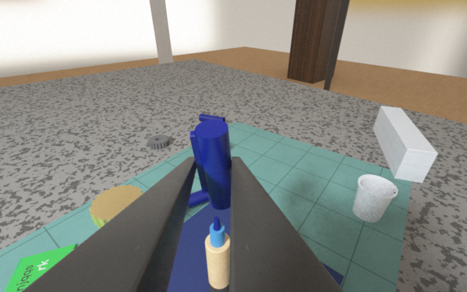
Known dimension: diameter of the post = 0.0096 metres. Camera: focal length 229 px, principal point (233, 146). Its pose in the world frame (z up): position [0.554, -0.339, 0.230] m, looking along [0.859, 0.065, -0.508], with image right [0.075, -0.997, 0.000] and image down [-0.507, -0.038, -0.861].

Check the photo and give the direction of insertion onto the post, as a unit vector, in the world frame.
[0.00, 0.00, -1.00]

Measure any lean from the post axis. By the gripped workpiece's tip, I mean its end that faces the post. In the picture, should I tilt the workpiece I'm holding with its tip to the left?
Yes

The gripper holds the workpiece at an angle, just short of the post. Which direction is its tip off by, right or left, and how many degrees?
Right, 4 degrees

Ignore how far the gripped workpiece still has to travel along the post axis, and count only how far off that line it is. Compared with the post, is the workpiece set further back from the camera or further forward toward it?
Further back

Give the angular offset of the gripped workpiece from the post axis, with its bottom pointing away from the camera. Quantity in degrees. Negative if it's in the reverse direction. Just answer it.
8

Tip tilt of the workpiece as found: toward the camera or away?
As found, the tip is tilted 8° away from the camera.

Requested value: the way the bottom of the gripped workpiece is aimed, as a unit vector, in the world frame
[0.14, -0.06, -0.99]

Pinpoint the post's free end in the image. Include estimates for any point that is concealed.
(216, 218)

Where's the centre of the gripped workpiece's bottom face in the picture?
(222, 199)

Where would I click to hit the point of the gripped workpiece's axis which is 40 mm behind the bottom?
(213, 142)

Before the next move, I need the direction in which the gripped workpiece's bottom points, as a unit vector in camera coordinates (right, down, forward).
[0.07, 0.78, 0.62]

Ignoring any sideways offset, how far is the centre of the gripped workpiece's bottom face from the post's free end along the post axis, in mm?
12.1 mm

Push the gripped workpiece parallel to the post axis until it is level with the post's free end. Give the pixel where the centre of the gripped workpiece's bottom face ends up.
(222, 214)
